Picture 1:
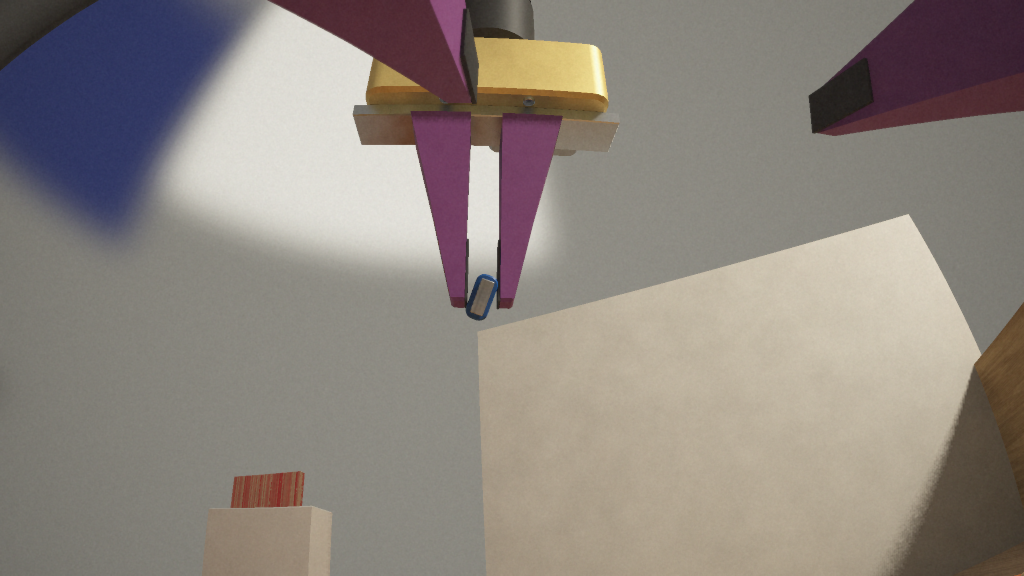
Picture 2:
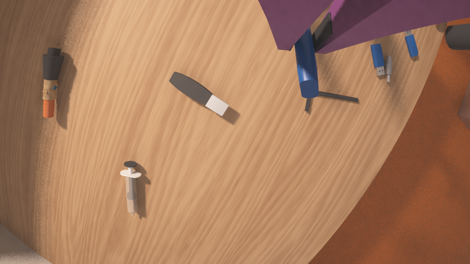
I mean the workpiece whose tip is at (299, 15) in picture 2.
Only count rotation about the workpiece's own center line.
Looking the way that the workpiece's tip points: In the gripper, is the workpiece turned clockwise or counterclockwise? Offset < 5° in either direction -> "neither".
Counterclockwise
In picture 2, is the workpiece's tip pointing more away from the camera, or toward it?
Away
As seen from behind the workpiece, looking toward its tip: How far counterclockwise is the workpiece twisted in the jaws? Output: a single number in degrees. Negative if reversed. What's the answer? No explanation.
19
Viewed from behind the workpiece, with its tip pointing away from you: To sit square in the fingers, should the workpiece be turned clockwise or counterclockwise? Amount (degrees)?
Clockwise, 19°
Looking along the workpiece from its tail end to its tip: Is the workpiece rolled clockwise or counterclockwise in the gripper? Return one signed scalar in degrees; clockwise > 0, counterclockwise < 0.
-19
